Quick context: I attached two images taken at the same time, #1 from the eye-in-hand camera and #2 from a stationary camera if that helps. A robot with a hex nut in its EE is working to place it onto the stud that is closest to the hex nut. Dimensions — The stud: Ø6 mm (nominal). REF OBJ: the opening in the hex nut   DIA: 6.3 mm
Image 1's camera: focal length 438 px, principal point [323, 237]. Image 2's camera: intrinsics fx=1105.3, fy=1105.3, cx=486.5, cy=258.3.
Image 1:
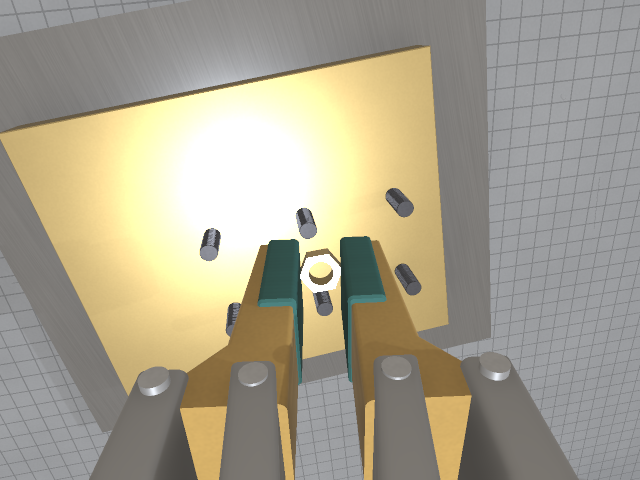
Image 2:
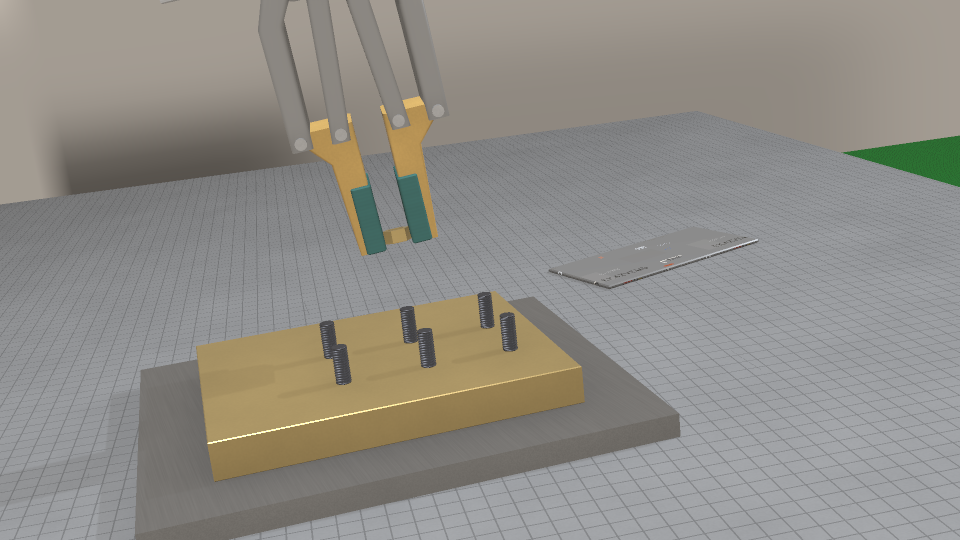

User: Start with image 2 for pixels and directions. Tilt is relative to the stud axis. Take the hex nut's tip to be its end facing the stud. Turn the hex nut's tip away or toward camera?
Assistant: away
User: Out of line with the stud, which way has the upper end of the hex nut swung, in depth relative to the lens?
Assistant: Away from the lens
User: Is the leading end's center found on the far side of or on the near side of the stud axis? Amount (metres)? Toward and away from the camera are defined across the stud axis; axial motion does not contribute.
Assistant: Far side, 0.0014 m
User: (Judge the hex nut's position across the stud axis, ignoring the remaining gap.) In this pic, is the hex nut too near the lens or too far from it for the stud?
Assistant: Too far
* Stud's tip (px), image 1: [308, 231]
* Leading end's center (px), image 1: [320, 266]
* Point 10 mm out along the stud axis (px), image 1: [312, 244]
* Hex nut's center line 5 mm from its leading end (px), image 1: [320, 273]
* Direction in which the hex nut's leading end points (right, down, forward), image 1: [-0.06, -0.28, 0.96]
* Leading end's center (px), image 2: [398, 241]
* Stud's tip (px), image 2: [406, 308]
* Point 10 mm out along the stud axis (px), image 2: [403, 284]
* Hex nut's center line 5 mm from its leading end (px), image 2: [395, 229]
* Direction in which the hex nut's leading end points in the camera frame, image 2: [0.20, 0.97, 0.13]
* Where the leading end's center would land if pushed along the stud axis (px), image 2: [406, 307]
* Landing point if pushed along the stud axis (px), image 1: [308, 227]
